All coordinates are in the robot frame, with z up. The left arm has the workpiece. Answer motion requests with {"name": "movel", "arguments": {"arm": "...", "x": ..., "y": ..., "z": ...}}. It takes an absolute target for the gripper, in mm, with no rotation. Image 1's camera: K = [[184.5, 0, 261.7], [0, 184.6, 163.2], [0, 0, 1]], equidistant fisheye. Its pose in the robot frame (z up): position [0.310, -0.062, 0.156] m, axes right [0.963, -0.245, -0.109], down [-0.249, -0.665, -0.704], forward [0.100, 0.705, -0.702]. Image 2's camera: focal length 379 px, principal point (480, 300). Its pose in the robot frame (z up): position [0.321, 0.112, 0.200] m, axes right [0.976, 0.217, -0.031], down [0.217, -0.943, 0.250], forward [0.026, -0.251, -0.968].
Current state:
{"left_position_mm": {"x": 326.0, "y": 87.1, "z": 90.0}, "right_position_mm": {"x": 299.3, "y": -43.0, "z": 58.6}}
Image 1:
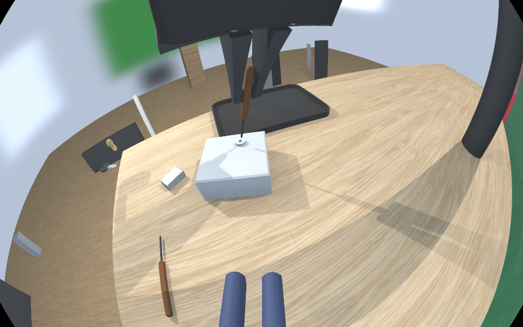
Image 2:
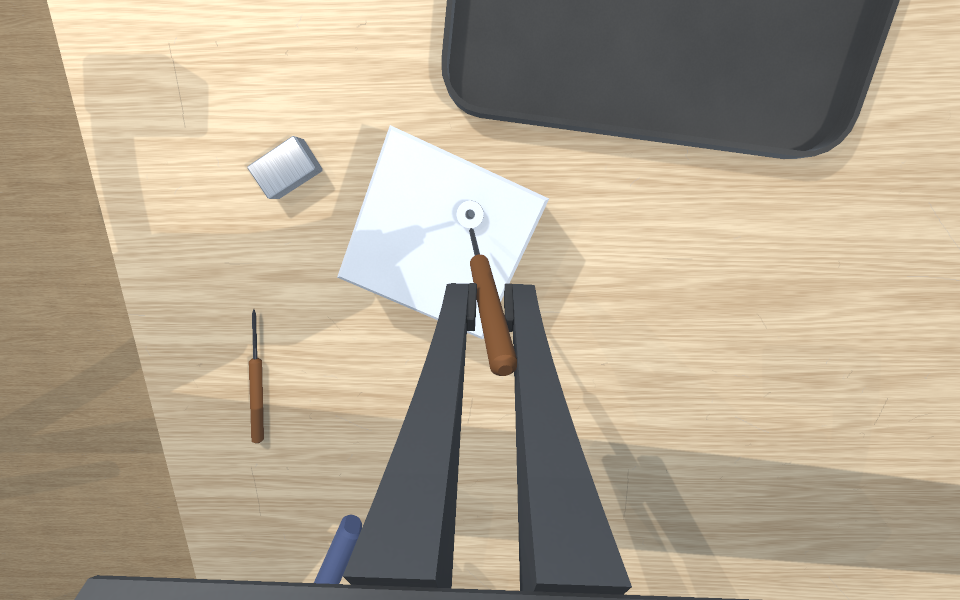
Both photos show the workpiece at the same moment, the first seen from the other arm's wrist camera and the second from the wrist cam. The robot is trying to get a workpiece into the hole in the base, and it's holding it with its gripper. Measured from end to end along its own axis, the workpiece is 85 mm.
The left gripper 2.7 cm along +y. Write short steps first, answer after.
Now at {"x": 326.0, "y": 87.1, "z": 90.0}
Move by {"x": 0.0, "y": 27.0, "z": 0.0}
x: 326.0 + 0.0 = 326.0
y: 87.1 + 27.0 = 114.1
z: 90.0 + 0.0 = 90.0
Answer: {"name": "movel", "arguments": {"arm": "left", "x": 326.0, "y": 114.1, "z": 90.0}}

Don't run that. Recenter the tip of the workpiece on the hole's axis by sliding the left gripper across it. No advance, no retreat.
{"name": "movel", "arguments": {"arm": "left", "x": 324.2, "y": 92.0, "z": 90.0}}
